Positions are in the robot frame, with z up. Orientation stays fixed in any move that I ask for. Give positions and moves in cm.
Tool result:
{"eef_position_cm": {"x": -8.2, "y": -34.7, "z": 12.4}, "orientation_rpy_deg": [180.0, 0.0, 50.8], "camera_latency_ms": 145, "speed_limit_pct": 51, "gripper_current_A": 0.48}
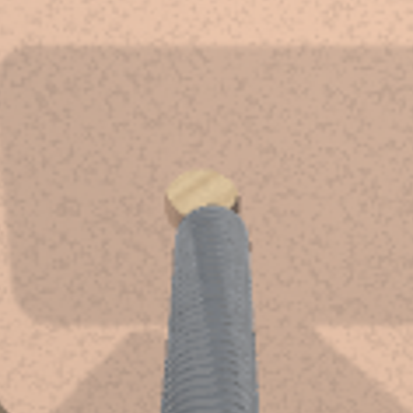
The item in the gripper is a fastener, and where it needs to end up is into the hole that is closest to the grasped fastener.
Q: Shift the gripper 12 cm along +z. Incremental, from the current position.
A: {"x": 0.0, "y": 0.0, "z": 12.0}
